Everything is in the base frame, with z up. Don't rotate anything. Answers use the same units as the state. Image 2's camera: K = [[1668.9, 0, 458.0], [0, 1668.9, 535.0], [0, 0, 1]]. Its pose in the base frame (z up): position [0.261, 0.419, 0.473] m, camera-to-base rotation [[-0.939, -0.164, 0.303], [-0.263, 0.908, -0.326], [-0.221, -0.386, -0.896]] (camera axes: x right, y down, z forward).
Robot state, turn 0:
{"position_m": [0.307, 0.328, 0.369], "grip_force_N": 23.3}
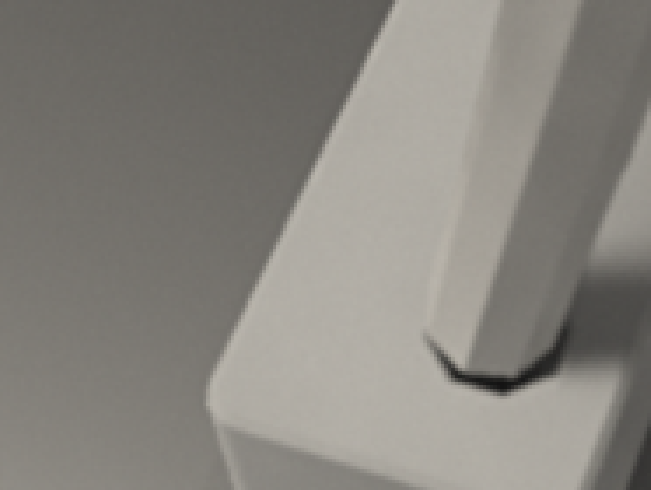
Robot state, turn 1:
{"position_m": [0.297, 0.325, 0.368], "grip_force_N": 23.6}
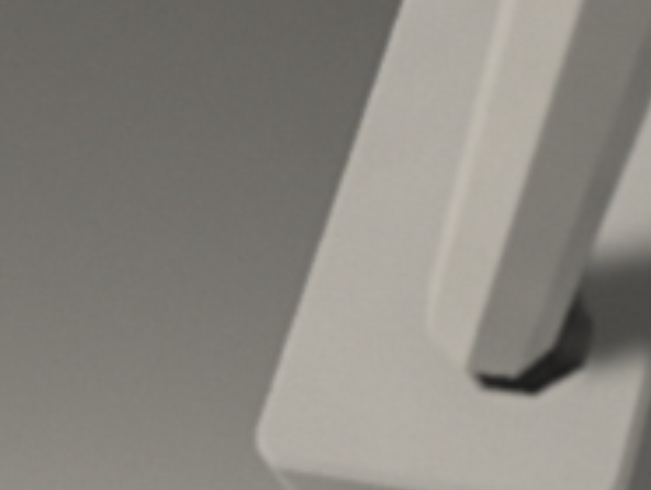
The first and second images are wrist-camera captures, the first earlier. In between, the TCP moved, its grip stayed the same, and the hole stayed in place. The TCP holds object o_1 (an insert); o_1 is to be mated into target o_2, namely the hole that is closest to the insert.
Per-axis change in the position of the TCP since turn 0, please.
[-0.010, -0.003, -0.001]
